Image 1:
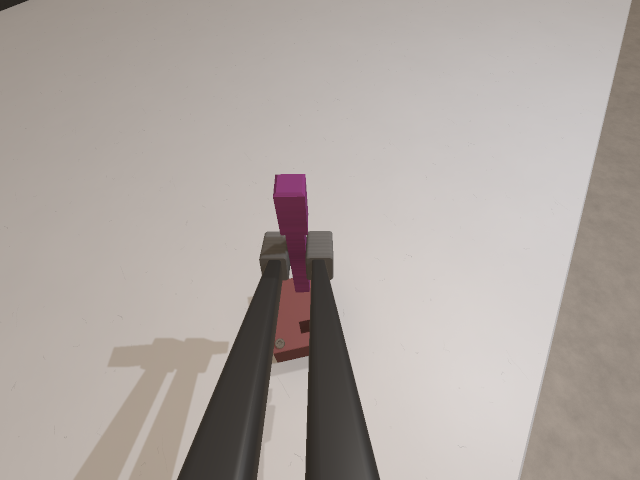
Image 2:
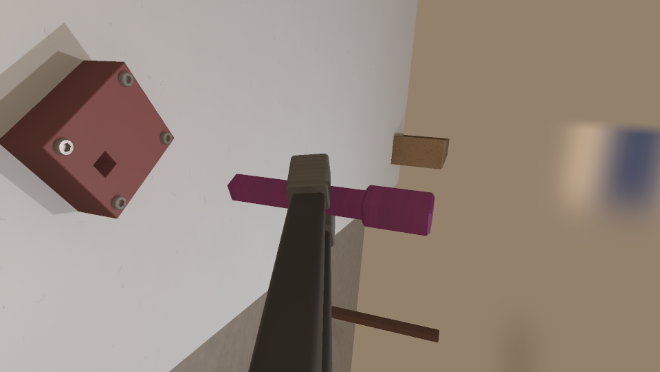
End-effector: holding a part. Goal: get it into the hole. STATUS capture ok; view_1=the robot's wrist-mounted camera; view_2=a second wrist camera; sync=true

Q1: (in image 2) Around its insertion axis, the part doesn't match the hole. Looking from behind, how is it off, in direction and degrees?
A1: Clockwise by 13°
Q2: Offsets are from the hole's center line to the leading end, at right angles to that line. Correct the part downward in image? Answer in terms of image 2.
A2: No
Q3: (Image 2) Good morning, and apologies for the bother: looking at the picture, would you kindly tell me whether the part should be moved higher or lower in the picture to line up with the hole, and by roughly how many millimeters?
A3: Higher, by 2 mm
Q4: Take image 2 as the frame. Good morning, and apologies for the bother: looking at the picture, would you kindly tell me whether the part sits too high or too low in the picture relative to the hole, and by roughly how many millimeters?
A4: Too low, by 2 mm
